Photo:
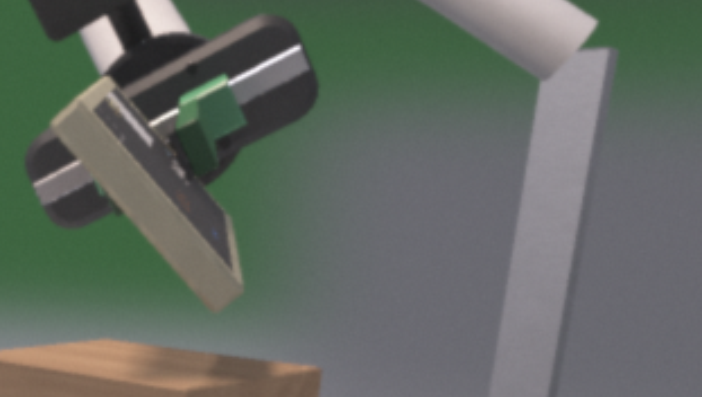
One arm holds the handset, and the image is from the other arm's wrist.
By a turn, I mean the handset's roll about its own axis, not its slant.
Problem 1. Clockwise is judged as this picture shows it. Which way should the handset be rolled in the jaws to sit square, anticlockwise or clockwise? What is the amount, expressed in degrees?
Clockwise, 15 degrees
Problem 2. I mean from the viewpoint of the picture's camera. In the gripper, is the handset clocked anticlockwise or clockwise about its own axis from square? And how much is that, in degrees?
Anticlockwise, 15 degrees
